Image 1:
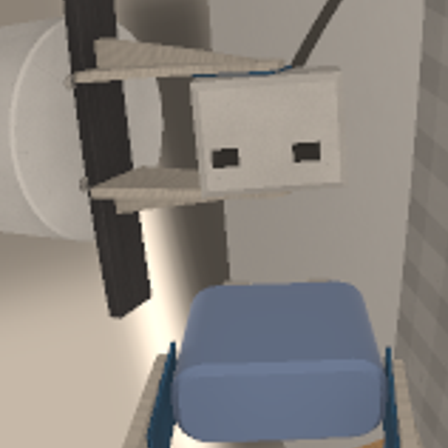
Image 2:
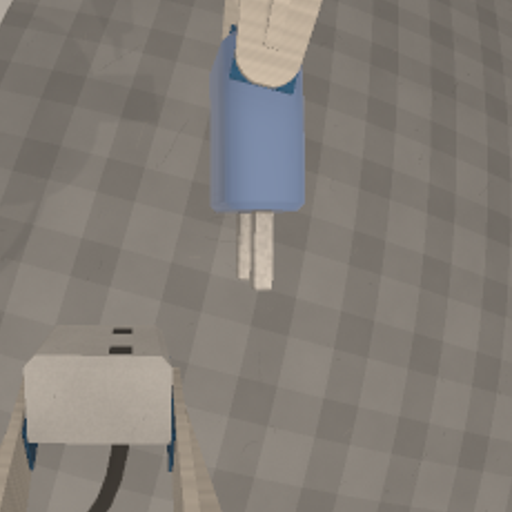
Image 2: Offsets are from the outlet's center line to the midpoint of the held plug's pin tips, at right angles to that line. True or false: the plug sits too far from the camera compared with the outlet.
True

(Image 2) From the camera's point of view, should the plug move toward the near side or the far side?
Toward the near side.

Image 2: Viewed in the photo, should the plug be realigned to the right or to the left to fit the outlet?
Left

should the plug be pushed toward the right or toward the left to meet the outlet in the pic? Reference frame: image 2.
toward the left

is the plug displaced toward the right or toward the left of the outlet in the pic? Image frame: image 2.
toward the right
